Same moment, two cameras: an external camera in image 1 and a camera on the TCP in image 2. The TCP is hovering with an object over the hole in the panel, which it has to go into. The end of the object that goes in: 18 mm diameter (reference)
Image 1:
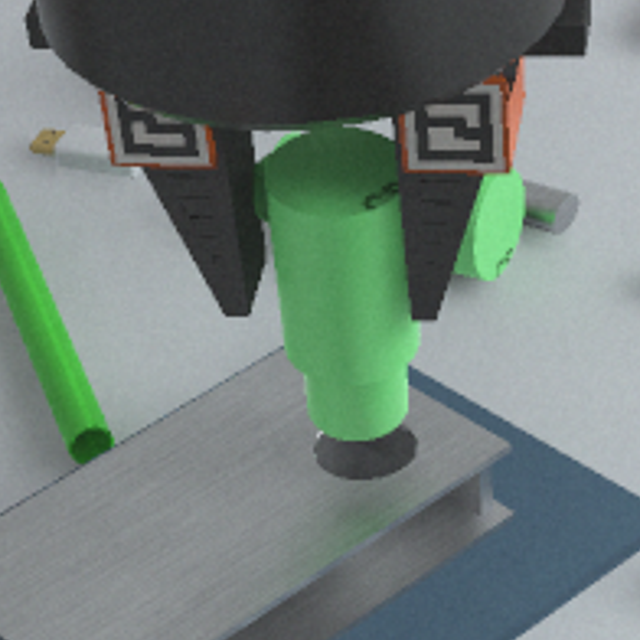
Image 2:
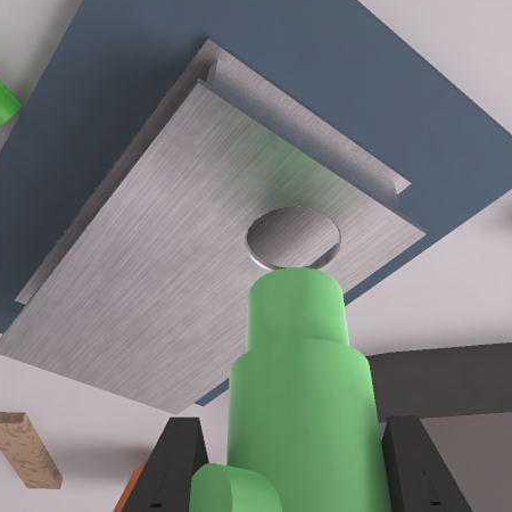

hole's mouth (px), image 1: x=365, y=446
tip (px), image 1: x=358, y=408
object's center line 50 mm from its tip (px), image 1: x=337, y=178
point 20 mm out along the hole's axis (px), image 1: x=356, y=355
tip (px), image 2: x=294, y=294
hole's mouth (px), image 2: x=293, y=242
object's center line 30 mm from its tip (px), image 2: x=304, y=461
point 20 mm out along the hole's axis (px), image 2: x=295, y=325
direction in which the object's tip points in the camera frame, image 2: [-0.03, -0.74, 0.67]
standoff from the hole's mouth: 10.8 mm
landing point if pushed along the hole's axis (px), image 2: x=293, y=252
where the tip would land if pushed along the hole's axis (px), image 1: x=363, y=456
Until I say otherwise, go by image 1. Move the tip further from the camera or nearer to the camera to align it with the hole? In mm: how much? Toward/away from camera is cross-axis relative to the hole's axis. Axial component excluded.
further, 2.8 mm
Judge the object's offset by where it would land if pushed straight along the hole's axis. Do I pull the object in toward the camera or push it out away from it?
Push it out away from the camera, 2.8 mm.
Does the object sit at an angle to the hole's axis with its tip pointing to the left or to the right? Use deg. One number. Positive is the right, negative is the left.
-1
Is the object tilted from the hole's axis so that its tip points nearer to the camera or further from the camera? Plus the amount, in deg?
further, 6°
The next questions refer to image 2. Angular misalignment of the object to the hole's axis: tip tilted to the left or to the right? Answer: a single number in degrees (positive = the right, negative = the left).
-1
